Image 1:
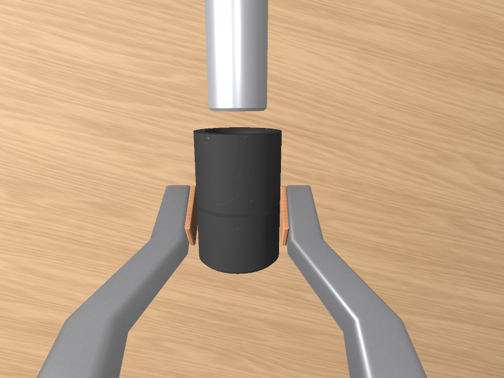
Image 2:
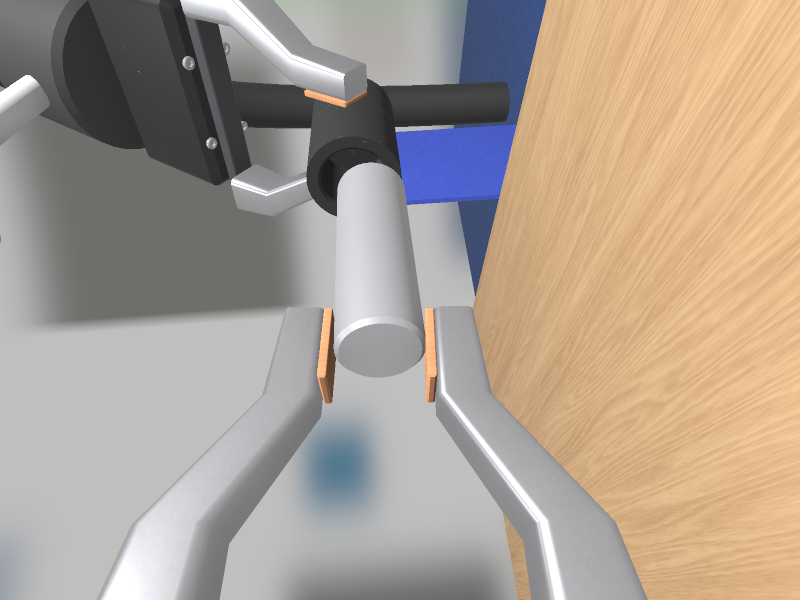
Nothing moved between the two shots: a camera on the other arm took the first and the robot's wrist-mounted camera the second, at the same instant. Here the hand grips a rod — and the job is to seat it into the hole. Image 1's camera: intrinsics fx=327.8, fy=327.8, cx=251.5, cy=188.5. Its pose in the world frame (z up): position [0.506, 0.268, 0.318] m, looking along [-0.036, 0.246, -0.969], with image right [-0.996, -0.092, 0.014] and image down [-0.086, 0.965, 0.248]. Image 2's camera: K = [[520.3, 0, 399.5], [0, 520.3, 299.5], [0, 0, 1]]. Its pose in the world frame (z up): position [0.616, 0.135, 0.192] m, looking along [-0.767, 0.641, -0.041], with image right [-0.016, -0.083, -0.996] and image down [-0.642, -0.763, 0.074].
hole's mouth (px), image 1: (237, 130)
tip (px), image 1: (237, 110)
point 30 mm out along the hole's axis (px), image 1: (236, 40)
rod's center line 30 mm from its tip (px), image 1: (236, 22)
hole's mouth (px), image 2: (354, 180)
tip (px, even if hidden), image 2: (371, 190)
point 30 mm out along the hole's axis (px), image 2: (355, 236)
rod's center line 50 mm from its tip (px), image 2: (377, 298)
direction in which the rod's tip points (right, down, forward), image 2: [-0.07, -0.70, 0.71]
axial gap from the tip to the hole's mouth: 6.9 mm
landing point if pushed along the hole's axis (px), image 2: (370, 179)
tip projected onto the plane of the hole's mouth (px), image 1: (237, 129)
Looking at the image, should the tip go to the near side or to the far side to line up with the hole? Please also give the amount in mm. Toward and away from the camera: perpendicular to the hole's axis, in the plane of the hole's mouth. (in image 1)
near side, 5.3 mm
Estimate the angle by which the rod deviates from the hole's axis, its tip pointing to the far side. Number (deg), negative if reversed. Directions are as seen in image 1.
0
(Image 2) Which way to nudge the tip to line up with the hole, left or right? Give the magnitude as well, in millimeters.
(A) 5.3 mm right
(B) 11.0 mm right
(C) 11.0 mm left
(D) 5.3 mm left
D
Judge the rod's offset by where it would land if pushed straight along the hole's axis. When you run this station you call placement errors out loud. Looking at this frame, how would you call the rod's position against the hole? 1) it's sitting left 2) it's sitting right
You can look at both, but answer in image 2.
2
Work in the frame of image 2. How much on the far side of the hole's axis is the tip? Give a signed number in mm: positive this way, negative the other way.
-0.3
